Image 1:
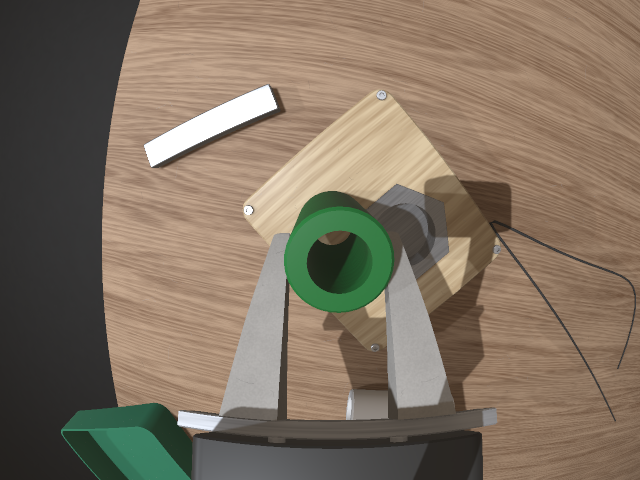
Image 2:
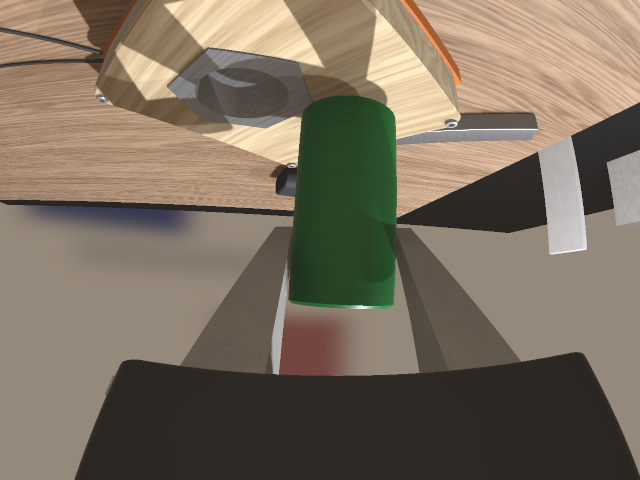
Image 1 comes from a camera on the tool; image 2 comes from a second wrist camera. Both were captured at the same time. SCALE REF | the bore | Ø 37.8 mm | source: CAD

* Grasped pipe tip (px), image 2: [348, 120]
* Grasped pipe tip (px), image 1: [331, 225]
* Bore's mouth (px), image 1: [404, 235]
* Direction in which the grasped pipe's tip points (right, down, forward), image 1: [0.00, -0.22, 0.98]
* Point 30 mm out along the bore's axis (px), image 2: [233, 165]
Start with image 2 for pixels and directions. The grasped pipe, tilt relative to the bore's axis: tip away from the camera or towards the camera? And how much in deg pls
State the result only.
0°
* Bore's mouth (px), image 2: [241, 96]
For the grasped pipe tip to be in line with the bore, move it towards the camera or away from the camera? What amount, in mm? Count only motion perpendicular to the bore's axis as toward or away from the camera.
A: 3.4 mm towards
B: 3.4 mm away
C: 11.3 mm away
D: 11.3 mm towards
A
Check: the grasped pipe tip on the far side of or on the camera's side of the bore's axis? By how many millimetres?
3.4 mm to the far side
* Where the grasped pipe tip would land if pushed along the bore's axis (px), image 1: [331, 223]
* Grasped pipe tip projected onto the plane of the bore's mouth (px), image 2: [348, 106]
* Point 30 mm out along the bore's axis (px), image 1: [418, 248]
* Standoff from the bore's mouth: 6.9 mm
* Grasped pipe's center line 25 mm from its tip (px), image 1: [333, 234]
